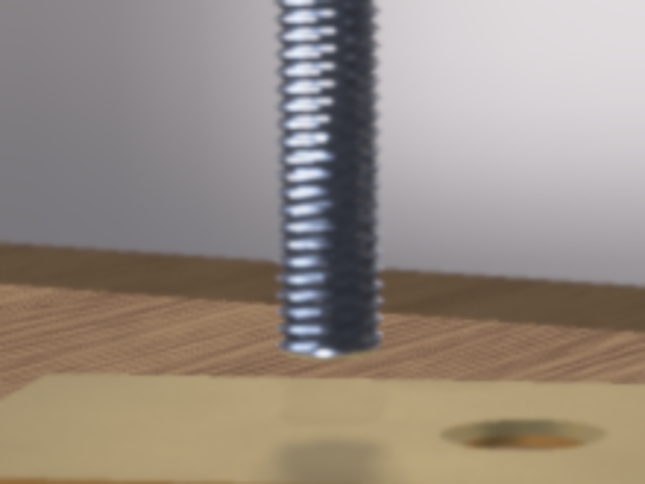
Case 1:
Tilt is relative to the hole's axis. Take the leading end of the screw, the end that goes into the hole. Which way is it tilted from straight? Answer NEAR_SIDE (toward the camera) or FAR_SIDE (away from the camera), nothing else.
FAR_SIDE
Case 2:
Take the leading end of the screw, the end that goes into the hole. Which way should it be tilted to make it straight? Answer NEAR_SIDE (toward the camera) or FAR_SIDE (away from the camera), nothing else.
NEAR_SIDE
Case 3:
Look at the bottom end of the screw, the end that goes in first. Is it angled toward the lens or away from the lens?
away
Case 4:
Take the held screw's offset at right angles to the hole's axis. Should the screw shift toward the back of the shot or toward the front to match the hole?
Toward the front
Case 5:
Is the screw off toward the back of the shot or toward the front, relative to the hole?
Toward the back
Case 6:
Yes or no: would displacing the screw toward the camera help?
Yes
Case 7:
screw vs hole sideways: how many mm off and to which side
18 mm, left
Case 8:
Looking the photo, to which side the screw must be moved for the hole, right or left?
Right
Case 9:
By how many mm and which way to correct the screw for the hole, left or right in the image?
18 mm right
